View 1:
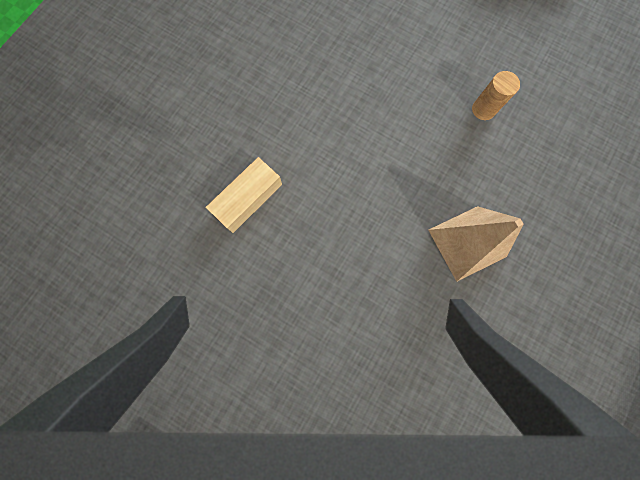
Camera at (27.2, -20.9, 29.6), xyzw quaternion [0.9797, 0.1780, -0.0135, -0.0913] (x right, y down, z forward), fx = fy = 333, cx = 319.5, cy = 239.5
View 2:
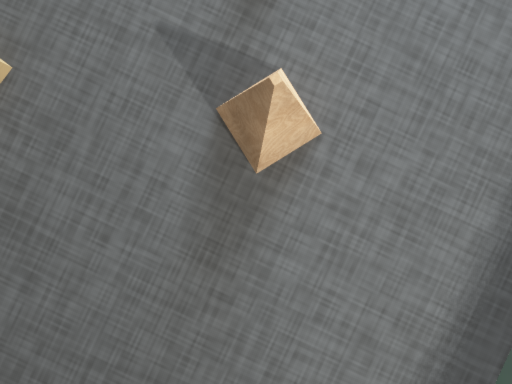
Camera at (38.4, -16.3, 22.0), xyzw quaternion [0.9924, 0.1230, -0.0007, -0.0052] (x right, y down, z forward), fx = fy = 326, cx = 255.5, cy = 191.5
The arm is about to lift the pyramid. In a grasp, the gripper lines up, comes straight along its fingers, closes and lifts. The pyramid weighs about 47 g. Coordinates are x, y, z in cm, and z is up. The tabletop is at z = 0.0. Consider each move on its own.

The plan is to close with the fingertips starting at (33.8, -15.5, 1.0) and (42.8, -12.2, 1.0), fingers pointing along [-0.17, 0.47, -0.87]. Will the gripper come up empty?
Yes

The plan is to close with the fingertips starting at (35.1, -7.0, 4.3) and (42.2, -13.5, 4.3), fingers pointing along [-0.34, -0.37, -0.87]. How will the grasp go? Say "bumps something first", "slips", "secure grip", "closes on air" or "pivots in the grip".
secure grip

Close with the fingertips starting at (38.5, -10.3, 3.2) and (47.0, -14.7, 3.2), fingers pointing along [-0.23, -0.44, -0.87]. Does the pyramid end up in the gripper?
No.

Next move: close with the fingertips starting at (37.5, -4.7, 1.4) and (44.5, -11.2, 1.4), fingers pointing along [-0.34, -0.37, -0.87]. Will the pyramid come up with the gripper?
No

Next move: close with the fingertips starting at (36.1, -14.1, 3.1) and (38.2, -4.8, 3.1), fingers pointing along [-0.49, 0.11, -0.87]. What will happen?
It slips out of the fingers as they lift.

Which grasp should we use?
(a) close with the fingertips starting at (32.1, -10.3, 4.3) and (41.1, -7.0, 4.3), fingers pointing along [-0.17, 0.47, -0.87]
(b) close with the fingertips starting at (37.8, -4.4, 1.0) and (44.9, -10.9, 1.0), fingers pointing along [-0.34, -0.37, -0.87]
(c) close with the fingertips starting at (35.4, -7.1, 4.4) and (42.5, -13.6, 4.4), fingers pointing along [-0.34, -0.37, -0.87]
(c)

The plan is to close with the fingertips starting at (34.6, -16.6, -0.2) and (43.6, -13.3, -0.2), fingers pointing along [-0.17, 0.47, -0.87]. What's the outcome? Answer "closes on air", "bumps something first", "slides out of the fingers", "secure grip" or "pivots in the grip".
bumps something first

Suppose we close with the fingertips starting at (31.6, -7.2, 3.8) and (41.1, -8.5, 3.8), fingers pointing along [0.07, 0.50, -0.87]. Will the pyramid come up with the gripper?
No.

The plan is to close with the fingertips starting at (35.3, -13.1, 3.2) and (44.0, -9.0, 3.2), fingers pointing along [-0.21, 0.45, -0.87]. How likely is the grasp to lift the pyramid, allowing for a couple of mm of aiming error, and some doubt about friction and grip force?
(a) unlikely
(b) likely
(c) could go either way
c
